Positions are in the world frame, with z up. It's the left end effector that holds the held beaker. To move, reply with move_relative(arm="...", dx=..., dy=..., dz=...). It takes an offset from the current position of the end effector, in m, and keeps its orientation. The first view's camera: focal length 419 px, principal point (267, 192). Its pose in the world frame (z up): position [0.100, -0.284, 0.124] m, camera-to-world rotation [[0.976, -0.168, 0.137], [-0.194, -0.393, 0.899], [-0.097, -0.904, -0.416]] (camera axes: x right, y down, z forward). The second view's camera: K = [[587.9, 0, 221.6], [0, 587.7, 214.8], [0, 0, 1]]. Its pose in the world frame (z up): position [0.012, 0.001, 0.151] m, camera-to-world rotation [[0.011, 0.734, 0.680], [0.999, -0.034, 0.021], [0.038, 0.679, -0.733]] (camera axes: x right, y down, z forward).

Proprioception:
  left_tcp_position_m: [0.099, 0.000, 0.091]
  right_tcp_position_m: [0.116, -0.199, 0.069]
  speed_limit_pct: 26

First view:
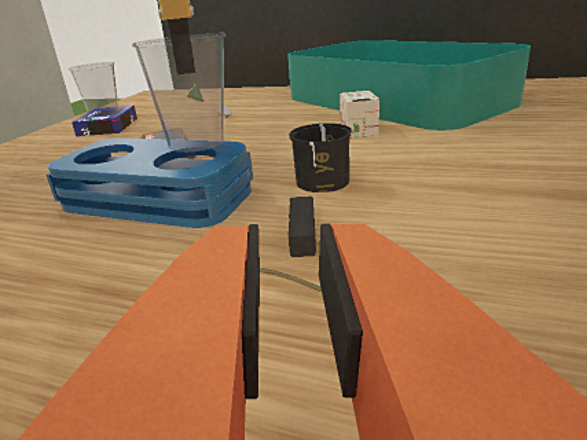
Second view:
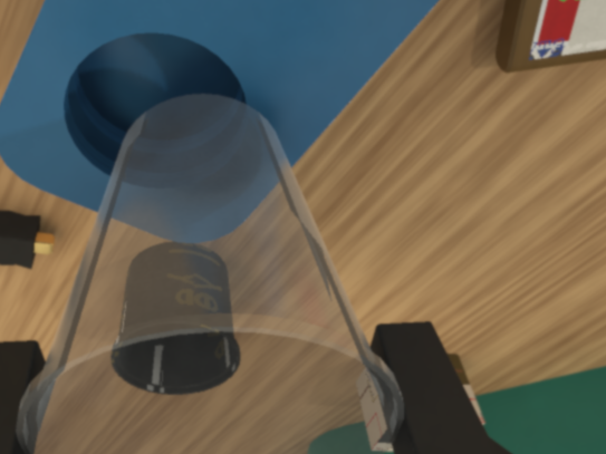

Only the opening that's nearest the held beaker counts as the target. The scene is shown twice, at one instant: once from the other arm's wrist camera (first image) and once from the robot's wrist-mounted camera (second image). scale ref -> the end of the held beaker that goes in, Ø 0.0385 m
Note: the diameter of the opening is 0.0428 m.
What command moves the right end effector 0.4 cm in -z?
move_relative(arm="right", dx=0.000, dy=0.000, dz=-0.004)

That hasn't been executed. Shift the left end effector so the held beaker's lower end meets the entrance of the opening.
move_relative(arm="left", dx=-0.009, dy=-0.010, dz=-0.006)
